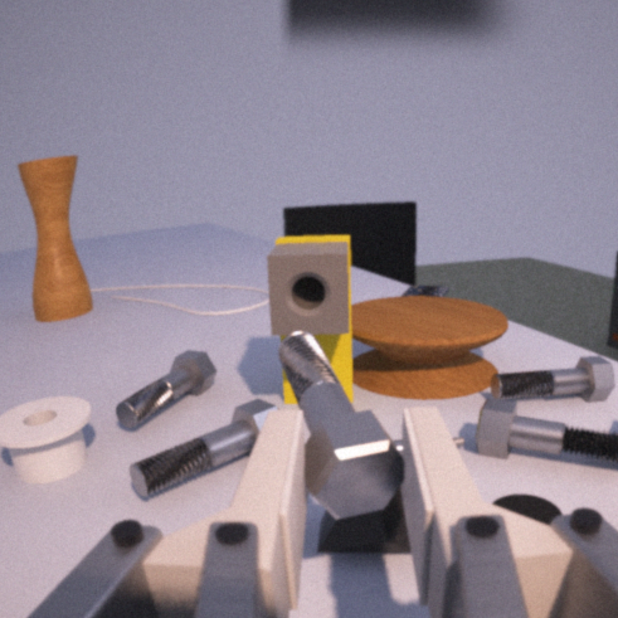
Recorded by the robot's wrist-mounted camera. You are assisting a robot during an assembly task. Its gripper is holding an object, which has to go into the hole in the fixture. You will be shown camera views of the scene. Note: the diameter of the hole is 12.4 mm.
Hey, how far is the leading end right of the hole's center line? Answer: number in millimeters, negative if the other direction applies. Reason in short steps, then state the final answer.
Leading end at (298, 349), hole at (308, 294)
Gap along the axis ≈ 46.8 mm
Pushed straight in, it lands at (308, 308)
Its miss has a component of 0.1 px right
Scale that way ≈ 2.79 px/mm
Offset = 0.1 / 2.79 = 0.0 mm
Answer: 0.0
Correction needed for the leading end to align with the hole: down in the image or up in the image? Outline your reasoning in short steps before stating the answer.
Leading end at (298, 349), hole at (308, 294)
Gap along the axis ≈ 46.8 mm
Pushed straight in, it lands at (308, 308)
Its miss has a component of 14.0 px down in the image
Scale that way ≈ 2.72 px/mm
Offset = 14.0 / 2.72 = 5.1 mm
Answer: Up
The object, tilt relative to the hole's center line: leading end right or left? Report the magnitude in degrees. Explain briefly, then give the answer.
Leading end at (298, 349)
50 mm back along its center line: (352, 462)
If it were straight, that would be at (279, 429)
The difference has a component of 70.5 px right
At about 4.92 px/mm, that's 70.5 / 4.92 = 14.3 mm
Its tail end leans asin(14.3 / 50) = 17° that way, so its leading end points left
Answer: Left, 17°
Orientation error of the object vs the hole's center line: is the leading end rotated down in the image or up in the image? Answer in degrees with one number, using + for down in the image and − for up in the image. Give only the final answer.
-11
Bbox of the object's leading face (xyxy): [278, 330, 318, 367]
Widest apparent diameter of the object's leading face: 41 px
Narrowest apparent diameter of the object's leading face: 35 px
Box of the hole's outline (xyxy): [290, 277, 325, 311]
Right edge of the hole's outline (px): (325, 294)
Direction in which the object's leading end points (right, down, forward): [-0.33, -0.52, 0.79]
